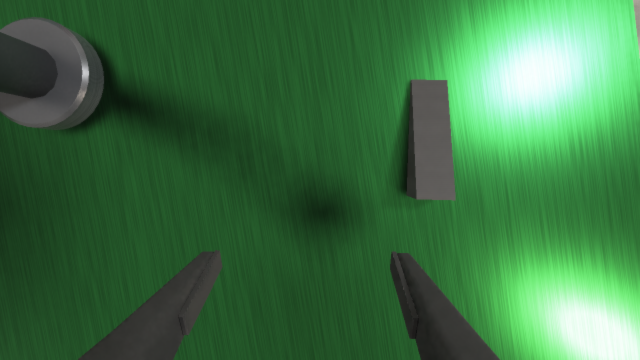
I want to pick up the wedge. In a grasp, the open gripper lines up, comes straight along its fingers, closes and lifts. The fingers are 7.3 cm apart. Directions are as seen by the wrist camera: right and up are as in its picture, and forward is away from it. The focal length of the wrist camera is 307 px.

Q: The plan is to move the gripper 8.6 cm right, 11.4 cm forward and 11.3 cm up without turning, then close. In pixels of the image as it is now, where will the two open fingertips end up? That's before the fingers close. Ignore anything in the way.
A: (373, 82) and (464, 81)

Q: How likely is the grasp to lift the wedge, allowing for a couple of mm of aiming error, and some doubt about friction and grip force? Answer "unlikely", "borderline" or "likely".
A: unlikely
